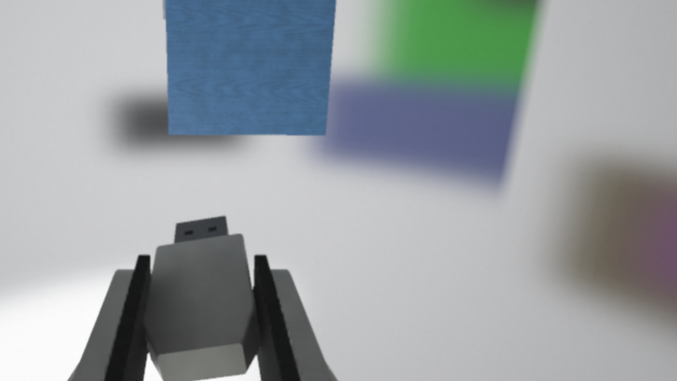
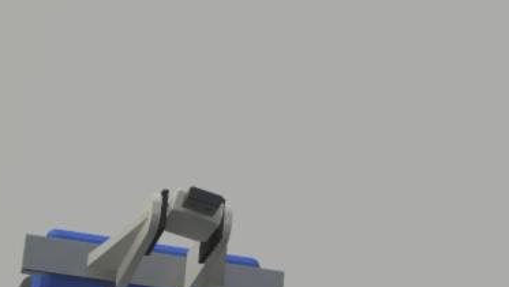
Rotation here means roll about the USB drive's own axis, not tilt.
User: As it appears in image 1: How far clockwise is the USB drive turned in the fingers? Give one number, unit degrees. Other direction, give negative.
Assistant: -10

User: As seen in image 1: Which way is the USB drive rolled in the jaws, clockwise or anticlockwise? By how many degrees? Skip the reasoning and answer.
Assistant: anticlockwise, 10 deg
